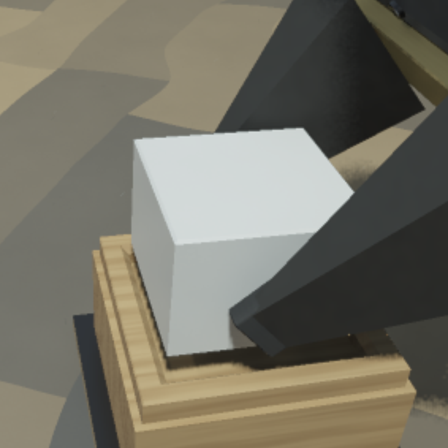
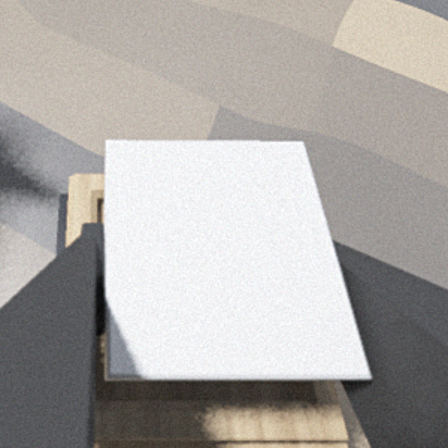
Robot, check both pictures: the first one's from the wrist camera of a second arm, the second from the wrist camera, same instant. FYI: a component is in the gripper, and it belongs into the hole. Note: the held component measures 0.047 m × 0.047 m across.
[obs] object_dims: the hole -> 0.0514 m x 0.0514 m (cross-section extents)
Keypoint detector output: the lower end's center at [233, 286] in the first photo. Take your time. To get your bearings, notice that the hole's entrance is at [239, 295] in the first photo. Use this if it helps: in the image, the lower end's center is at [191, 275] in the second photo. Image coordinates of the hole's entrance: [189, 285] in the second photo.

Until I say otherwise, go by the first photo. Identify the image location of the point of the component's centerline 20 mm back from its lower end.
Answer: [241, 225]
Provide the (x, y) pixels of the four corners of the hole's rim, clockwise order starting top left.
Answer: [128, 248], [295, 230], [369, 350], [167, 377]
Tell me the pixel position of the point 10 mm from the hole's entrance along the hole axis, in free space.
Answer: [242, 266]
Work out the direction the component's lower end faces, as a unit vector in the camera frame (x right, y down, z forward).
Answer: [-0.02, 0.82, 0.57]
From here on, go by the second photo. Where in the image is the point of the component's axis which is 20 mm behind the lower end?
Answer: [206, 257]
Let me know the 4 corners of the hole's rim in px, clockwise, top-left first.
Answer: [97, 195], [263, 195], [309, 400], [95, 400]
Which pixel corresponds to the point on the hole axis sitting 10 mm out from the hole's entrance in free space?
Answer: [196, 277]
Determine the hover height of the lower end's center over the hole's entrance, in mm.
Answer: 3
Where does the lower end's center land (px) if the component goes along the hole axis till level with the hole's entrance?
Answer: [189, 278]
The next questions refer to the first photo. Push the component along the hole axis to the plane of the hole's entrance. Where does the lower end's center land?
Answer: [232, 296]
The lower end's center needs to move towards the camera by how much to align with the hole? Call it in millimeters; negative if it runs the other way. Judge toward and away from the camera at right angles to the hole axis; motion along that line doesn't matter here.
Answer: -1
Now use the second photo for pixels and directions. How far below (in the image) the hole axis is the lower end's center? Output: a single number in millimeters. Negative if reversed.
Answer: -2
